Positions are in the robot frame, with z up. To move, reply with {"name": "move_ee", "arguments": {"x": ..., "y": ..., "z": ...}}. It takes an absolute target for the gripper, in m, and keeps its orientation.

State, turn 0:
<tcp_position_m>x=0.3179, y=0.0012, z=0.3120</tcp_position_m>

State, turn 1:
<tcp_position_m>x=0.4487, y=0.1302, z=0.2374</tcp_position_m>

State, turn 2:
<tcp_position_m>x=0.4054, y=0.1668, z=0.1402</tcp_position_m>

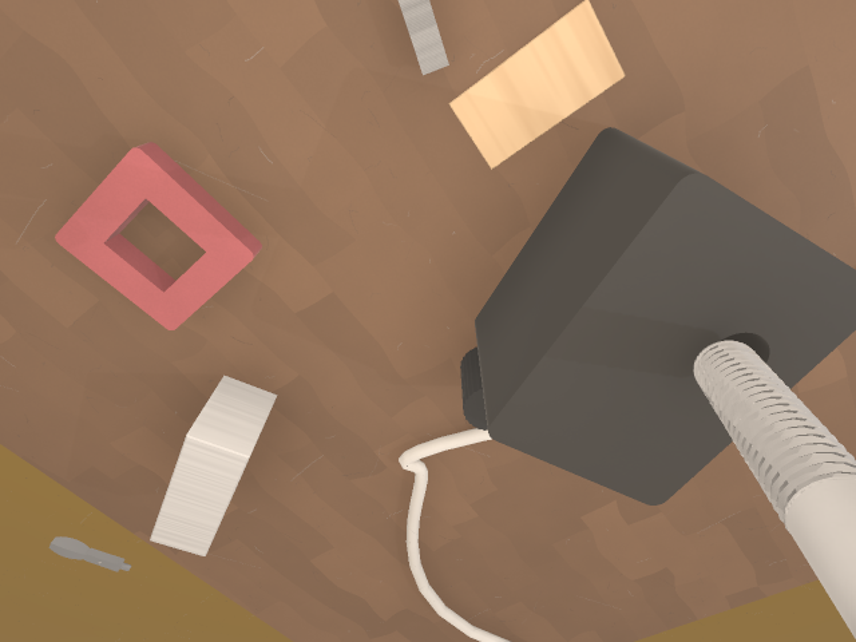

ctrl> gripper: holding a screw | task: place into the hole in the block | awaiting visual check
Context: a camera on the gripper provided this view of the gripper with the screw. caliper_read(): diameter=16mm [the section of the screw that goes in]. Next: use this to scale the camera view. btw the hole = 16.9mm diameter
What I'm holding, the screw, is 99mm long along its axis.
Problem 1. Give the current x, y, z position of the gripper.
x=0.4054, y=0.1668, z=0.1402

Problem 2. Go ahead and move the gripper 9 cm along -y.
{"name": "move_ee", "arguments": {"x": 0.4054, "y": 0.0768, "z": 0.1402}}
